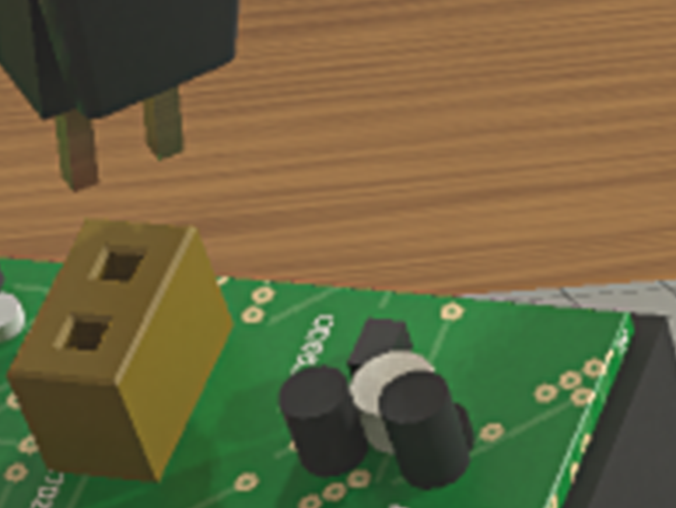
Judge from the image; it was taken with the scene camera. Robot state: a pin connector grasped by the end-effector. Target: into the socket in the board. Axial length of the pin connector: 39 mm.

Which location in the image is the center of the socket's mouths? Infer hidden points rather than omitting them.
[100, 297]
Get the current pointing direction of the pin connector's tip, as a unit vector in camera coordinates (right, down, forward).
[0.01, 0.66, 0.75]
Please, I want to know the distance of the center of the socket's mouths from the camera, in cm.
37.3 cm
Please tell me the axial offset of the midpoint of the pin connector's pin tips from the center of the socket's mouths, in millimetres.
4.8 mm
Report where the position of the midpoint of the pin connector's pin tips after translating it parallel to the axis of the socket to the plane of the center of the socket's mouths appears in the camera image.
[138, 205]
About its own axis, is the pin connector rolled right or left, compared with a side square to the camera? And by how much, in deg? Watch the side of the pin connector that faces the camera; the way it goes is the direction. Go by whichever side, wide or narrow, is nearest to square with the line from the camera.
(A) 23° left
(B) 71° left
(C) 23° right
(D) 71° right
C
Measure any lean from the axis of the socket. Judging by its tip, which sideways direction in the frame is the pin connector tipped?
Left
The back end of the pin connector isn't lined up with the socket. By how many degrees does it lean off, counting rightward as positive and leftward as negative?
+12°
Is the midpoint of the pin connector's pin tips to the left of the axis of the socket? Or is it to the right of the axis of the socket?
Right
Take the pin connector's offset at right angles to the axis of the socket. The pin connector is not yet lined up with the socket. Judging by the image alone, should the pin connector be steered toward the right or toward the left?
Toward the left
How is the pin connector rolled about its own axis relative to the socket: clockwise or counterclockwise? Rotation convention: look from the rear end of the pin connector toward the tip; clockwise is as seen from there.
Clockwise
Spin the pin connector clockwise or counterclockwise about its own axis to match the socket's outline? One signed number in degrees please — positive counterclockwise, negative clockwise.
41
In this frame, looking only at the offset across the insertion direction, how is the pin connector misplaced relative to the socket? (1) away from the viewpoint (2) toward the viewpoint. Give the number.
1
